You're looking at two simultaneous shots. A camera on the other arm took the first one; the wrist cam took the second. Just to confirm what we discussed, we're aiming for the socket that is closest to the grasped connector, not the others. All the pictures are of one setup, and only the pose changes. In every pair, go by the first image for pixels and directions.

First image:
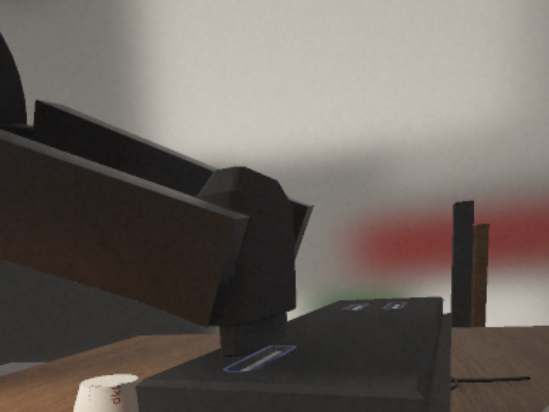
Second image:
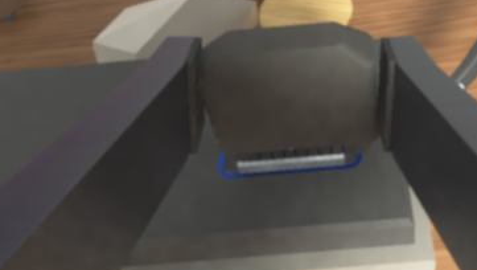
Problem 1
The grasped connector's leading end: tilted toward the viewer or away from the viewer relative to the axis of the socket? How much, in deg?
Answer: 0°
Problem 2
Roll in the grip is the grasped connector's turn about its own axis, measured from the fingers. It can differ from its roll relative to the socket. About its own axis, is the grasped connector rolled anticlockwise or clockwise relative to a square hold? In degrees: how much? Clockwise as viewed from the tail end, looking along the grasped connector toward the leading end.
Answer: 0°
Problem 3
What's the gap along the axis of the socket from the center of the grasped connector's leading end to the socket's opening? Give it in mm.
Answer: 4 mm

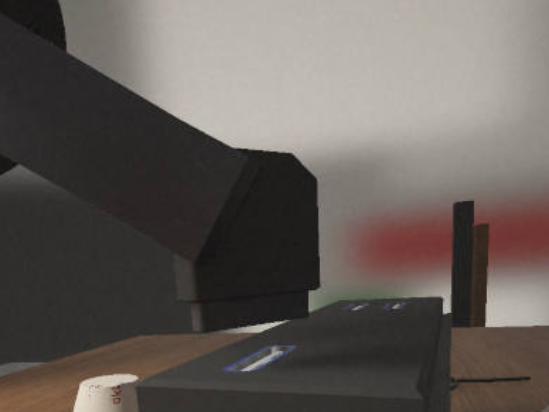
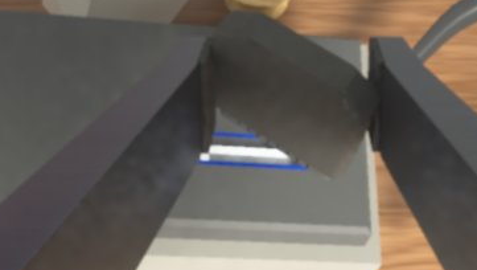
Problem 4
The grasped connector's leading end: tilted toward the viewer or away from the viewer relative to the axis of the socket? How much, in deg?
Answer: 0°
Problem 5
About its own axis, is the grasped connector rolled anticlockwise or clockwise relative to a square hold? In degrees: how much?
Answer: 32° clockwise
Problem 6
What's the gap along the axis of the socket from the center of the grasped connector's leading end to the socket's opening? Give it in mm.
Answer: 9 mm
